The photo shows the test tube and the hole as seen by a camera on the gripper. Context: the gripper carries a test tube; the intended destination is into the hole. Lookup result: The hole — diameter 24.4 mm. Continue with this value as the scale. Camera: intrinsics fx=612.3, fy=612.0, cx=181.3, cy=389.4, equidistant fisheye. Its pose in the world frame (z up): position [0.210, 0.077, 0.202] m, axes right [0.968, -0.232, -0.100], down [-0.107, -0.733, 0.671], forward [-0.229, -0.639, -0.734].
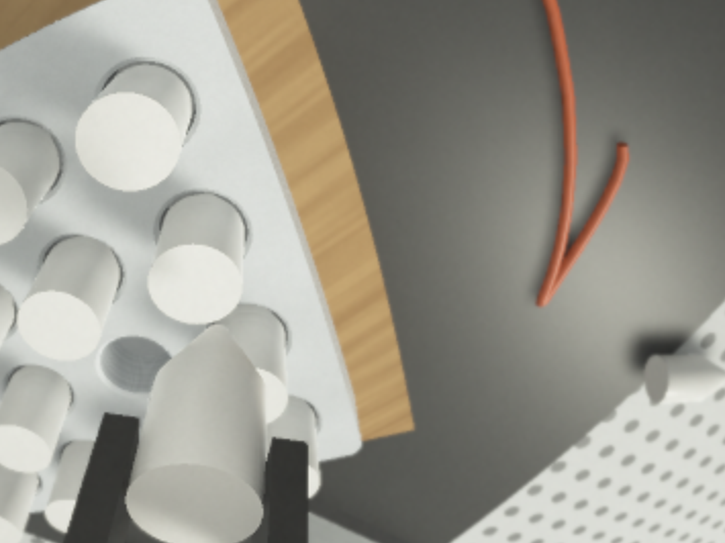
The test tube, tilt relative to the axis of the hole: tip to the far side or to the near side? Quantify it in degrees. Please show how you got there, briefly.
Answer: If it were straight, the test tube would be seen about 37° from end-on
It's seen about 36° from end-on
Its rear end leans 37 - 36 = 1° to the near side, so its tip points to the far side
Answer: 1 degree to the far side
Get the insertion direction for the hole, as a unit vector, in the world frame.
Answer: [0.00, 0.00, -1.00]
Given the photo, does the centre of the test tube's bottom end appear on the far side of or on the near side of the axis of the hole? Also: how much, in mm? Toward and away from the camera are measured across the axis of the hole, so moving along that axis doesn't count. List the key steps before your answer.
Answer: Tip at x=218, y=334, hole at x=136, y=368
Gap along the axis ≈ 41.3 mm
Pushed straight in, it lands at x=226, y=244
Its miss has a component of 138.2 px to the near side
Scale that way ≈ 2.74 px/mm
Offset = 138.2 / 2.74 = 50.4 mm
Answer: 50.4 mm to the near side
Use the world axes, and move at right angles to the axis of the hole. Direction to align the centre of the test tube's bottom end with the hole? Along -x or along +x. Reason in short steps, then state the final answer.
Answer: Move right ≈ -19.5 mm, along [0.93, -0.38, 0.00]
Move to the far side ≈ 50.4 mm, along [-0.38, -0.93, 0.00]
x: -19.5 × 0.93 + 50.4 × -0.38 = -37.3 mm
Answer: -x
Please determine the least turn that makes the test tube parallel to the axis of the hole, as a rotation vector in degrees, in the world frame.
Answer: [1, 1, 0]
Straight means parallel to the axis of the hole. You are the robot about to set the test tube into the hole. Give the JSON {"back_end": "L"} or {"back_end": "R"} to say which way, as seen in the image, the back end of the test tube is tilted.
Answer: {"back_end": "L"}
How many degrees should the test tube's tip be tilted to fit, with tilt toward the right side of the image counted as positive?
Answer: -2°
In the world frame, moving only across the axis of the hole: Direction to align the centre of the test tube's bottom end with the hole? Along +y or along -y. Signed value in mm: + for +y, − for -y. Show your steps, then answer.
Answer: Move right ≈ -19.5 mm, along [0.93, -0.38, 0.00]
Move to the far side ≈ 50.4 mm, along [-0.38, -0.93, 0.00]
y: -19.5 × -0.38 + 50.4 × -0.93 = -39.5 mm
Answer: -39.5
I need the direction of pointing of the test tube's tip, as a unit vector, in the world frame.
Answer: [0.02, -0.02, -1.00]
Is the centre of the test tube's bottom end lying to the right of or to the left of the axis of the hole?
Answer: right
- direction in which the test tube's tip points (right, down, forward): [0.13, -0.66, 0.74]
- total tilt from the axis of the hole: 2 degrees
